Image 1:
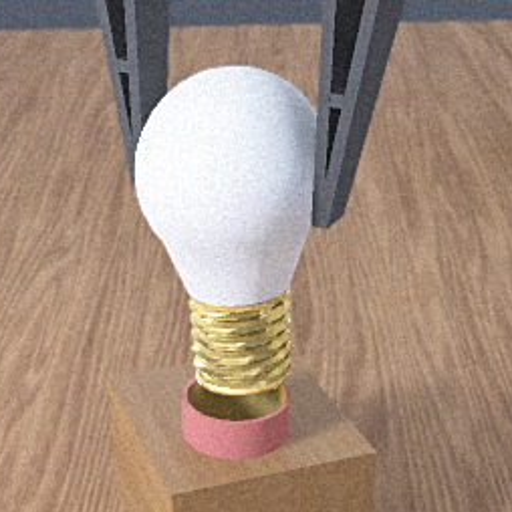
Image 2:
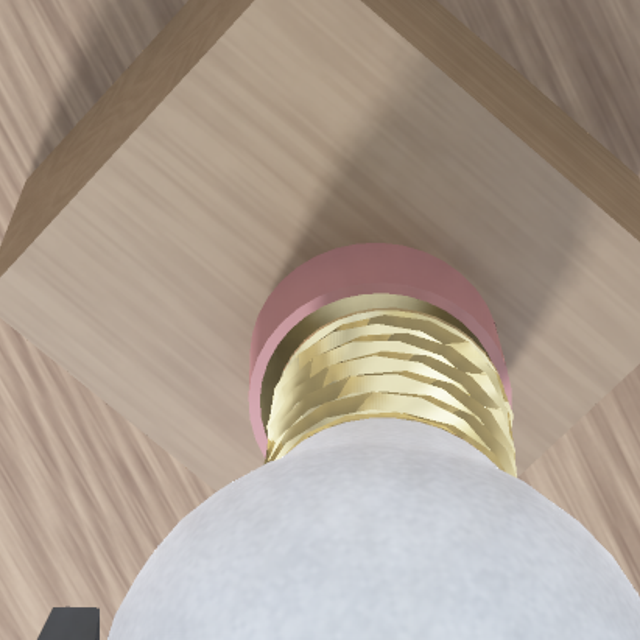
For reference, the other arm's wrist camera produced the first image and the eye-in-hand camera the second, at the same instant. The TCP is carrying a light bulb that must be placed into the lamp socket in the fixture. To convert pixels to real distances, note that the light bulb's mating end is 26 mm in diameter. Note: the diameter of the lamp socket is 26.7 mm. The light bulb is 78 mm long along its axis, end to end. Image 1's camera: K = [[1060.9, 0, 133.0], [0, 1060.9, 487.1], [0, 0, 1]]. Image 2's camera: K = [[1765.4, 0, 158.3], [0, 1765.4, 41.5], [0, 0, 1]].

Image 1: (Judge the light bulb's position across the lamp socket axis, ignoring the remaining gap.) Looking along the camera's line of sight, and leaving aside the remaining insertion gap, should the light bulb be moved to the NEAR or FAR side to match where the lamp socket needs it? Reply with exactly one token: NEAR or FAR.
NEAR
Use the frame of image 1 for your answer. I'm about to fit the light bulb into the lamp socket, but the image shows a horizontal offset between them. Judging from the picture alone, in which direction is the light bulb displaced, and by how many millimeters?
Right, 2 mm.
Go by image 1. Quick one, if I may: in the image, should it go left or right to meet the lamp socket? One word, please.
left
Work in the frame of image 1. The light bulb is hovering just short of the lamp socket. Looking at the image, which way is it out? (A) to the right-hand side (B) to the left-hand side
A
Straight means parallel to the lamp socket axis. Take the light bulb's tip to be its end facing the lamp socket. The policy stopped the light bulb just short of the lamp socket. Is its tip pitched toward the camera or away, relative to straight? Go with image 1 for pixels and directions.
Its tip is pitched toward the camera.
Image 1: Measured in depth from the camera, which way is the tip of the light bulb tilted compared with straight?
Toward the camera
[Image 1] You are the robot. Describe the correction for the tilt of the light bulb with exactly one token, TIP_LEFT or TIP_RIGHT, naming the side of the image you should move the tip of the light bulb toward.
TIP_LEFT
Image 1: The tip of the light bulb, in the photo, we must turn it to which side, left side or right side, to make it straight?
left
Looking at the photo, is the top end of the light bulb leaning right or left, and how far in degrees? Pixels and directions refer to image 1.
Left, 4°
